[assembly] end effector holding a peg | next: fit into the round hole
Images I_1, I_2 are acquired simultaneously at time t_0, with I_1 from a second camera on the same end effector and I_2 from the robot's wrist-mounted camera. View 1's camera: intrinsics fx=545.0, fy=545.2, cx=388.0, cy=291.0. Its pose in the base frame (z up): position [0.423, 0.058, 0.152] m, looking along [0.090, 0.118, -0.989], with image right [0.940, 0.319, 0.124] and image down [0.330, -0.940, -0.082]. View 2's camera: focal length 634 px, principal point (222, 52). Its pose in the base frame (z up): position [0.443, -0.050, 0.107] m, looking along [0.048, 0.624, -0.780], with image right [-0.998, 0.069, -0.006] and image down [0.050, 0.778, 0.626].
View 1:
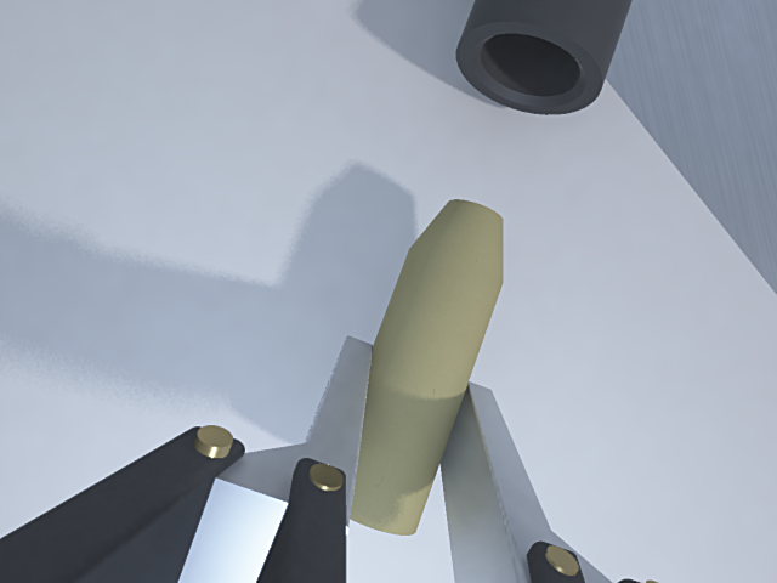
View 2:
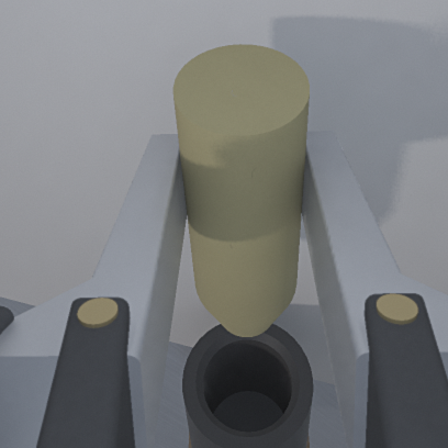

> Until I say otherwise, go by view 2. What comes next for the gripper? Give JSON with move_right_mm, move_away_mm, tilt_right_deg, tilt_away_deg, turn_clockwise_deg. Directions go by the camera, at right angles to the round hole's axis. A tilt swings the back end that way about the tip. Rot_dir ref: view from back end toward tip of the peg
{"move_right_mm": -0.1, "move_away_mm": 0.0, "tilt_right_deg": 0, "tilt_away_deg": 0, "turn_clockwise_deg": 0}
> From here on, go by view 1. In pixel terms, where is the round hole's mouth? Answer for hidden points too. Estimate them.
(526, 73)
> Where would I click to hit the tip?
(475, 212)
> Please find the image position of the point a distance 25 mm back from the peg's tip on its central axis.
(440, 308)
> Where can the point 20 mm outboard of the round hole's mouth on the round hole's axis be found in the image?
(500, 144)
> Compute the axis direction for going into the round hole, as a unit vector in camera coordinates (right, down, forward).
[0.35, -0.93, 0.12]
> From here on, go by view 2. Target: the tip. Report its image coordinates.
(246, 309)
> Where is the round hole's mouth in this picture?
(247, 380)
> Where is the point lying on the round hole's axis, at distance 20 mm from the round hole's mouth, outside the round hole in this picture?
(246, 346)
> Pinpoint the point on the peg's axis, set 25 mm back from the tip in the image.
(245, 250)
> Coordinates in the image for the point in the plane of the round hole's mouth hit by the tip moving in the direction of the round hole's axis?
(247, 380)
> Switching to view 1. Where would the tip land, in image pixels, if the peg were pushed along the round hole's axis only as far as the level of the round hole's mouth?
(525, 73)
